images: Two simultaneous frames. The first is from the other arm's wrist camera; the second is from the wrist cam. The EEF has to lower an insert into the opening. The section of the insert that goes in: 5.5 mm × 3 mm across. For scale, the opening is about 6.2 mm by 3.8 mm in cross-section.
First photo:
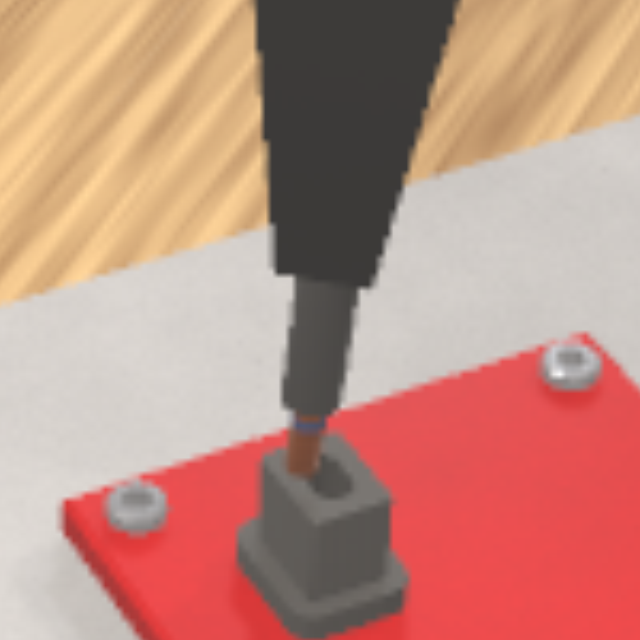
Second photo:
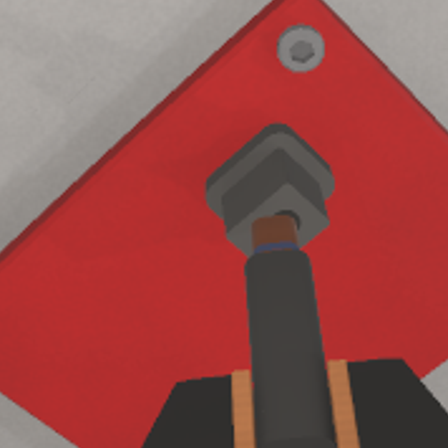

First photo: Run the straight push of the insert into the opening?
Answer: No. Tilt the insert's back end 4 degrees left and 3 degrees away from the camera, pivoting on its tip. Roll it 37 degrees counterclockwise, as seen from its back end. Shift the insert 2.1 mm right. Then guide it straight in.
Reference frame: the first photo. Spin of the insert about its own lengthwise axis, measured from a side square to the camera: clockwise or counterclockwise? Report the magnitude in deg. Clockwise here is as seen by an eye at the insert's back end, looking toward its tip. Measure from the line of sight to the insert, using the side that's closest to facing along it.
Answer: Can't tell exactly from this view: somewhere between 14 degrees clockwise and 23 degrees counterclockwise. A closer look or another angle would help.
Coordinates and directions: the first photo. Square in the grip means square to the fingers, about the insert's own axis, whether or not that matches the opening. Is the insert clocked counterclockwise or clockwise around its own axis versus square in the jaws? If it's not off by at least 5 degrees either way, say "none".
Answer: none
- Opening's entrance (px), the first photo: [326, 476]
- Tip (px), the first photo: [303, 457]
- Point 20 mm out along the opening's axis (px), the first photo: [336, 296]
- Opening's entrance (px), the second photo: [277, 229]
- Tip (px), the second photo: [273, 225]
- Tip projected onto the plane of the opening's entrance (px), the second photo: [271, 215]
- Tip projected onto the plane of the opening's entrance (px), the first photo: [302, 478]
